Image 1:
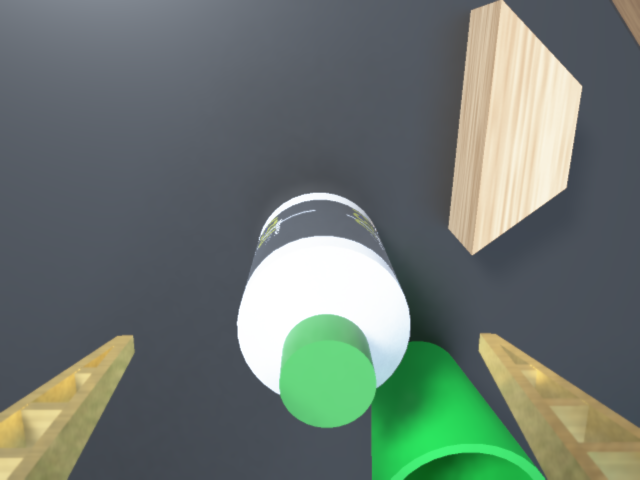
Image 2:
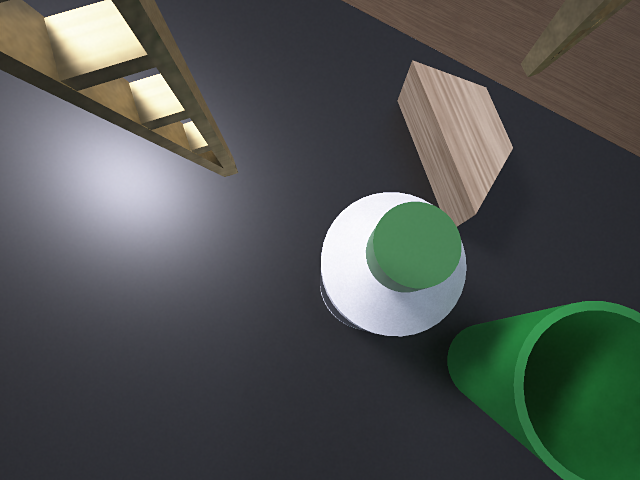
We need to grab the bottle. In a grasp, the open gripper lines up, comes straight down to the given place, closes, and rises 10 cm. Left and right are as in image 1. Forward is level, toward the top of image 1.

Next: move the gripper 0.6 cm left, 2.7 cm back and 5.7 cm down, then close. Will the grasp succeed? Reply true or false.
true
